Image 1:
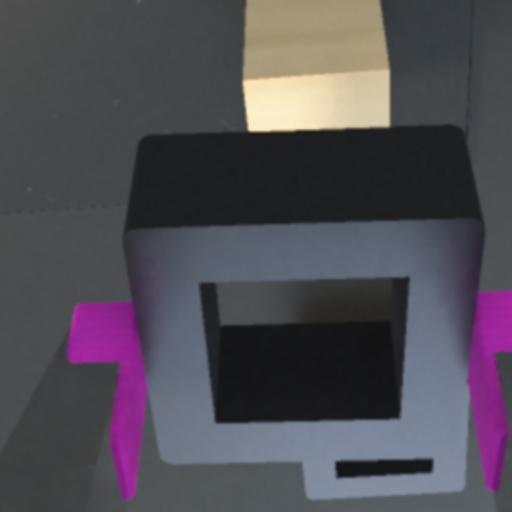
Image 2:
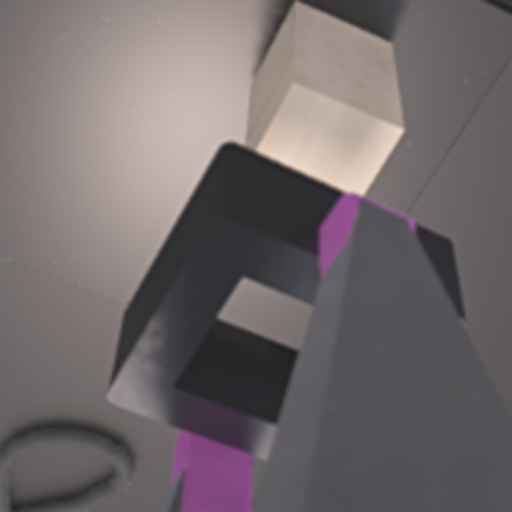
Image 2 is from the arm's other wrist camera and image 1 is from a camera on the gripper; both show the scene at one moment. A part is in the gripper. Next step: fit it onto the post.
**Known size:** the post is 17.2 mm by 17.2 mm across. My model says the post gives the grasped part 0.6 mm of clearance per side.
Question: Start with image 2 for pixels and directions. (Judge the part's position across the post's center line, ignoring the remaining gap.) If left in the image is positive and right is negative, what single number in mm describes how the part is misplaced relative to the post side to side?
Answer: +5.0 mm
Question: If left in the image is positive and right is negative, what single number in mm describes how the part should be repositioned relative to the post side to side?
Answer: -5.0 mm
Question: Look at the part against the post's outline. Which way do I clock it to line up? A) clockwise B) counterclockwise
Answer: B
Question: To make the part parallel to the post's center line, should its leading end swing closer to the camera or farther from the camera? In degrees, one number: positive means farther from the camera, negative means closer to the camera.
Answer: 0
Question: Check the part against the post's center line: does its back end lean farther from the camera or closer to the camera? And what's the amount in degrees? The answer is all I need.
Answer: 0°
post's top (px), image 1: (319, 137)
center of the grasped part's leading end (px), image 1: (303, 256)
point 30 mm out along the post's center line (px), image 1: (327, 299)
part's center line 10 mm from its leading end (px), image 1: (304, 323)
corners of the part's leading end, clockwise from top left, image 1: (135, 133), (466, 121), (442, 359), (170, 366)
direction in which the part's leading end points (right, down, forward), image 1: [0.01, -0.72, 0.70]
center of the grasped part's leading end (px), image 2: (283, 281)
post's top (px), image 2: (322, 153)
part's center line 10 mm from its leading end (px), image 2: (281, 337)
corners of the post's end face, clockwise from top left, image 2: (293, 82), (404, 129), (348, 218), (242, 176)
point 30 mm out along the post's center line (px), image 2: (324, 290)
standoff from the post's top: 0.0283 m
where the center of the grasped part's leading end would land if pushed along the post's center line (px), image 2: (287, 153)
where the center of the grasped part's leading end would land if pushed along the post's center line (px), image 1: (299, 107)
